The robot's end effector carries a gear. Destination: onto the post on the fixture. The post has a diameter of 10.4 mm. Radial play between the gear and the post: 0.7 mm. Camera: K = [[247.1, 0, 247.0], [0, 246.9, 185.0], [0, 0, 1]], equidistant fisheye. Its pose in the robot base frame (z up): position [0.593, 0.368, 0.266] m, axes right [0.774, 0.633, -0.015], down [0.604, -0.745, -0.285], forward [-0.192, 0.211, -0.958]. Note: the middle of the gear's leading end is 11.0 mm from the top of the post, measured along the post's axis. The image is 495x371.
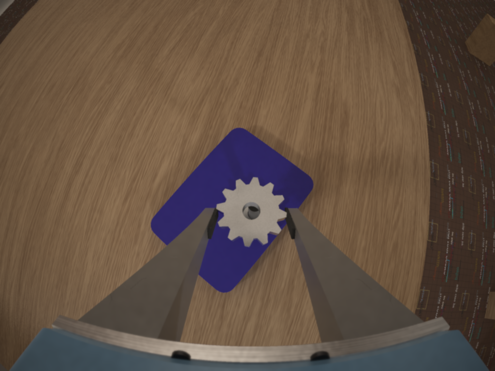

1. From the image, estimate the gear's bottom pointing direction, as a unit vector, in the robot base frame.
[0.00, 0.00, -1.00]
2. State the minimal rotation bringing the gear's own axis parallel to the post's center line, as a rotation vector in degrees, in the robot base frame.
[0, 0, 0]
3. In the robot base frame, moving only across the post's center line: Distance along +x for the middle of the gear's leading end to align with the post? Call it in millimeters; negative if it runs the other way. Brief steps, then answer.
Move right ≈ 2.6 mm, along [0.77, 0.63, 0.00]
Move toward the bottom of the picture ≈ -9.0 mm, along [0.63, -0.77, 0.00]
x: 2.6 × 0.77 + -9.0 × 0.63 = -3.7 mm
So: -3.7
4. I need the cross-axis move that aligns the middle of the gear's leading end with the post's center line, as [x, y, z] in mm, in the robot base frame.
[-3.7, 8.6, 0.0]
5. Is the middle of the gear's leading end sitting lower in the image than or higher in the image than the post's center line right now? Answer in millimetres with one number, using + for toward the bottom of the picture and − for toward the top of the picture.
9.0
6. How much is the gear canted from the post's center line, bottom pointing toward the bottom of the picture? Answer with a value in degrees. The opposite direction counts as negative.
0
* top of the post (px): (254, 205)
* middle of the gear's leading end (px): (251, 214)
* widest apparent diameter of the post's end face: 14 px
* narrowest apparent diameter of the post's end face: 13 px
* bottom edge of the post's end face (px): (254, 211)
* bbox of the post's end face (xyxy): [247, 198, 261, 211]
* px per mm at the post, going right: 1.3
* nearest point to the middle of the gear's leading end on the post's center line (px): (255, 201)
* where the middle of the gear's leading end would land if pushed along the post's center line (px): (251, 216)
